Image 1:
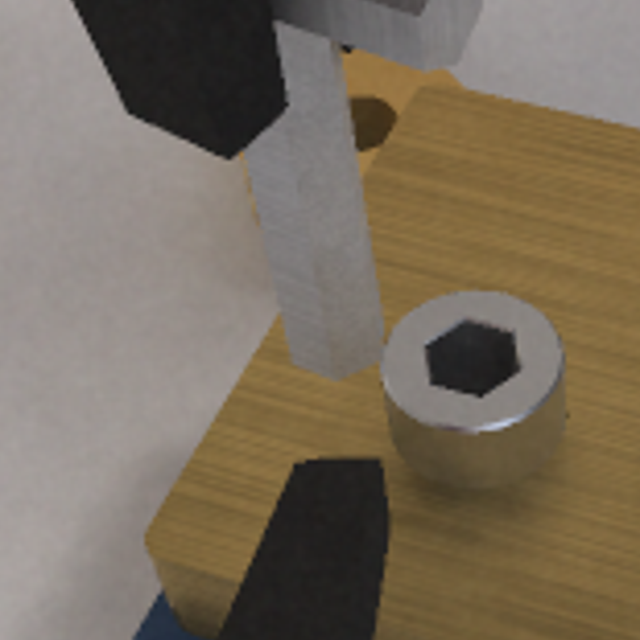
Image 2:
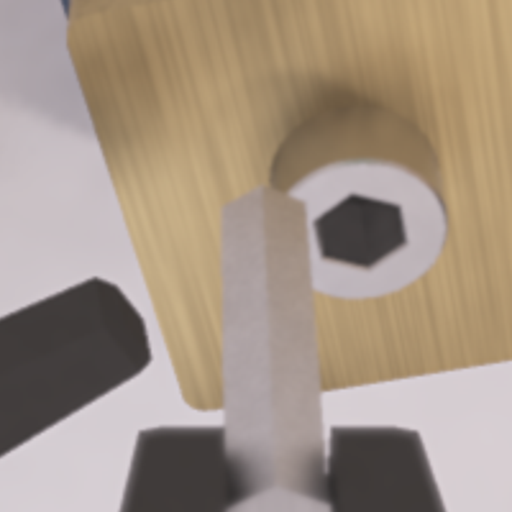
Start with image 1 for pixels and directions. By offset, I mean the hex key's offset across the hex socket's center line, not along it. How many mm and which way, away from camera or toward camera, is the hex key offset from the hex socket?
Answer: 2.8 mm toward the camera.

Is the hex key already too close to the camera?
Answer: Yes

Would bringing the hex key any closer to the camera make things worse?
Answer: Yes

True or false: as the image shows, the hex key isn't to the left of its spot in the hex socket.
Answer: False

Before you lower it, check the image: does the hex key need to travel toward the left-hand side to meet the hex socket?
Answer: No

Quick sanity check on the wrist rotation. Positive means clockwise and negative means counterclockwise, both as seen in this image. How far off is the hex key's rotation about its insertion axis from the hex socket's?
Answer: 8.3°
